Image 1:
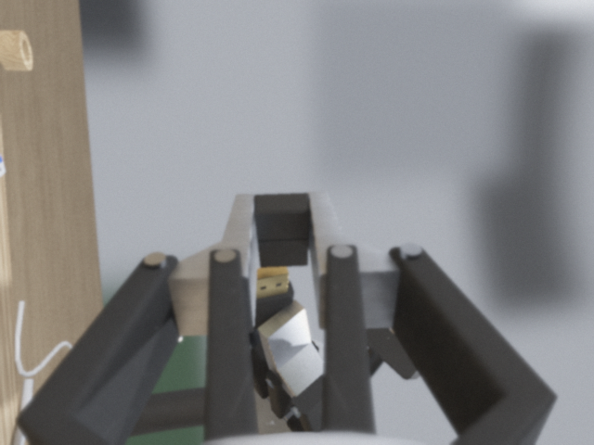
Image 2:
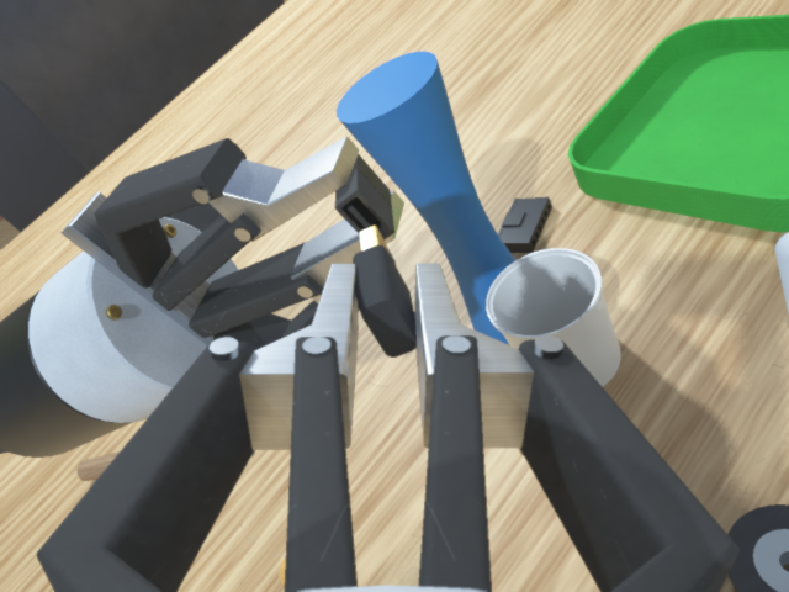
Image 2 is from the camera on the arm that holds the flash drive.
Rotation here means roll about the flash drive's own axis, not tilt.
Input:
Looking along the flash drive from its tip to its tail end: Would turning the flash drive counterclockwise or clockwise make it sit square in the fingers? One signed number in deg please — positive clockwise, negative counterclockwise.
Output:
-24

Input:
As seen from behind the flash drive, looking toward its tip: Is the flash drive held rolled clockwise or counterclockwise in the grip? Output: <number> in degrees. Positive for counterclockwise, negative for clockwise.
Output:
24

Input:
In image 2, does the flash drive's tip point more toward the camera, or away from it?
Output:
away
